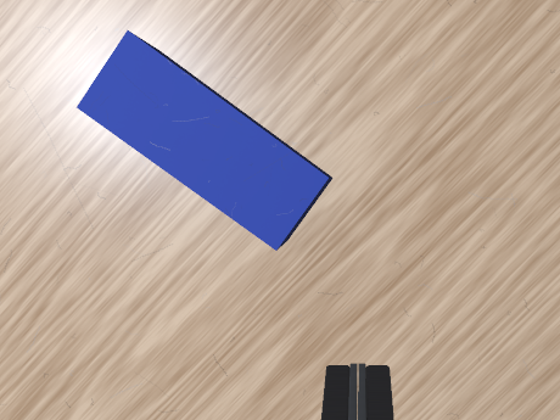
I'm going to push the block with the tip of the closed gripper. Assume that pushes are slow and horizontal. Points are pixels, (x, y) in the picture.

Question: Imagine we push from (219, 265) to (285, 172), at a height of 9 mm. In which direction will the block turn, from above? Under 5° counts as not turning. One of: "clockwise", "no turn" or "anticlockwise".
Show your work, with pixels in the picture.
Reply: In the picture, it goes mostly up.
The center of mass is at (215, 145).
The push's line passes right of the center of mass.
Pushing up, right of the center of mass, turns it counterclockwise.
Answer: anticlockwise
